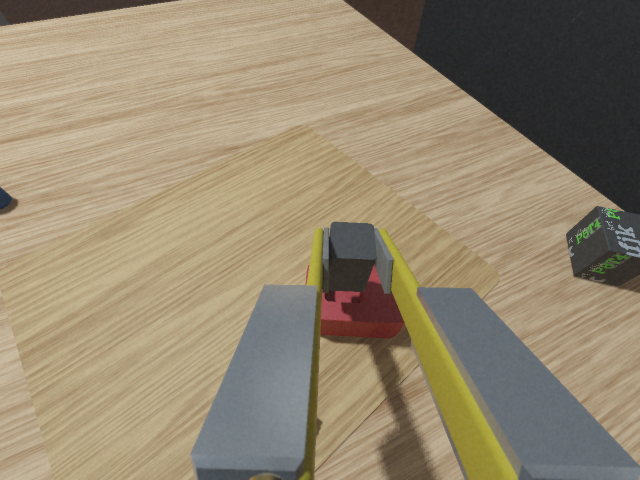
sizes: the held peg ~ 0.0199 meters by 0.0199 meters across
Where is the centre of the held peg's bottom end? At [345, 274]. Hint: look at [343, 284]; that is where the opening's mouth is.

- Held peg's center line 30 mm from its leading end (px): [353, 240]
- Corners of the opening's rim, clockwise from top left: [325, 267], [362, 269], [363, 303], [324, 301]
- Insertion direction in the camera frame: [-0.01, 0.57, 0.82]
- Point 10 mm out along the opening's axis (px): [345, 276]
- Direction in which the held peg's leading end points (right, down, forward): [-0.05, 0.59, 0.81]
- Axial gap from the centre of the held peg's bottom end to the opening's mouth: 0.020 m
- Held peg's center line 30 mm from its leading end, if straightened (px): [350, 241]
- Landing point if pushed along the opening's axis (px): [342, 290]
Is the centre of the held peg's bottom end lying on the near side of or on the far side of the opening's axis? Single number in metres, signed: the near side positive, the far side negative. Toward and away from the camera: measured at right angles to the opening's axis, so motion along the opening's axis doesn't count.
0.004
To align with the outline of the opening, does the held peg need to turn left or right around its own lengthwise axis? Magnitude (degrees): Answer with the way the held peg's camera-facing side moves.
Left, 1.6 deg
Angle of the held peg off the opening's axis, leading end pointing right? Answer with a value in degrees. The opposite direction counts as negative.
-1.8
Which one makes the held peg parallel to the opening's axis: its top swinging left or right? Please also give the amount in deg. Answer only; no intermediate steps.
Left, 1.8 deg
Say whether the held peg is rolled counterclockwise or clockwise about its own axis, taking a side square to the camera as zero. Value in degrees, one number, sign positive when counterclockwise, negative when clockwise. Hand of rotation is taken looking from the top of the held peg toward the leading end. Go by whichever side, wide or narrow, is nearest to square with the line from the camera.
12.5
